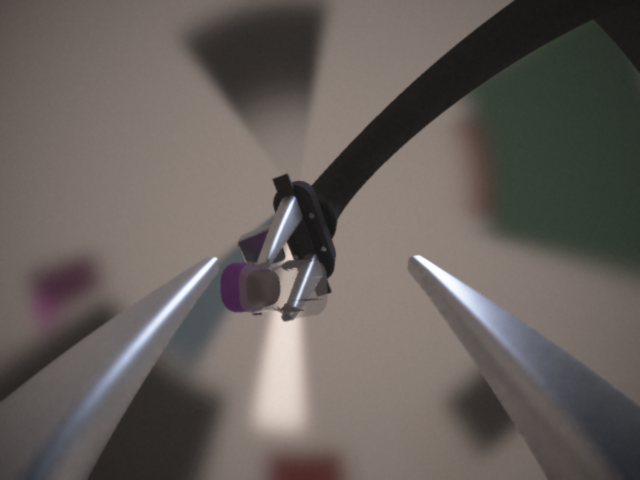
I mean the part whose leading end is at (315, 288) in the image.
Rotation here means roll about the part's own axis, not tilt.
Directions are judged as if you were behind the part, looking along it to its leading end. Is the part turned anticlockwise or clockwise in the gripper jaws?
Anticlockwise

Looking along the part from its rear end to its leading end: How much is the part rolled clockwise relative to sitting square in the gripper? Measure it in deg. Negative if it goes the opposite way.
-28

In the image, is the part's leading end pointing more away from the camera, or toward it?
Toward
